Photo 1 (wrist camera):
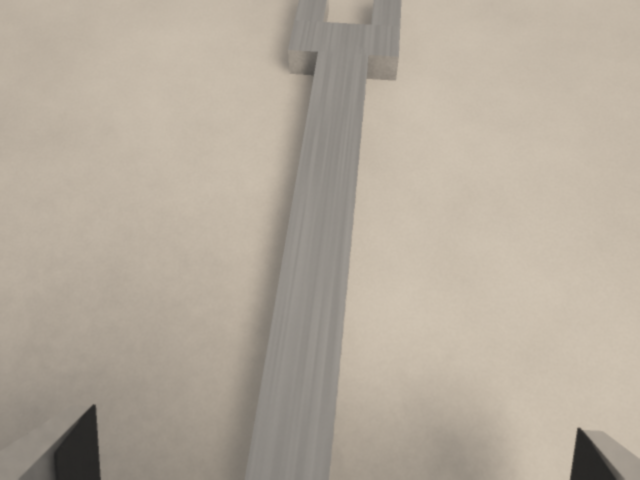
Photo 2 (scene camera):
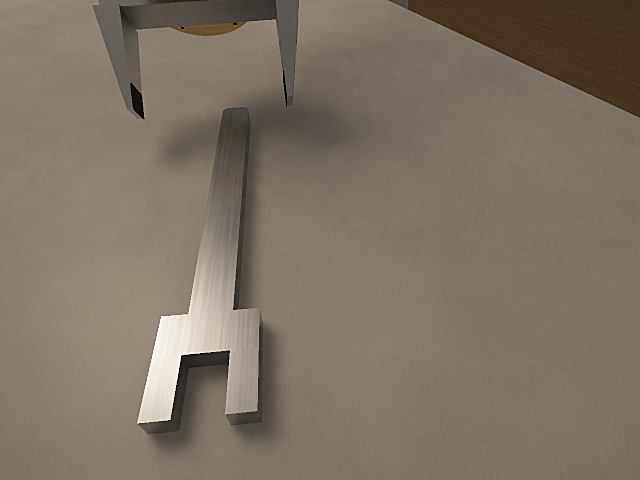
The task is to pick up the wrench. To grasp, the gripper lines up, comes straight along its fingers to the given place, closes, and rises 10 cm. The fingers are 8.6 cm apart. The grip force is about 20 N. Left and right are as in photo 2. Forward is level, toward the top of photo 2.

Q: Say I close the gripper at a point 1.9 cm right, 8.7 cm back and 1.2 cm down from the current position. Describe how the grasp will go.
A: It's held firmly, and lifts cleanly.
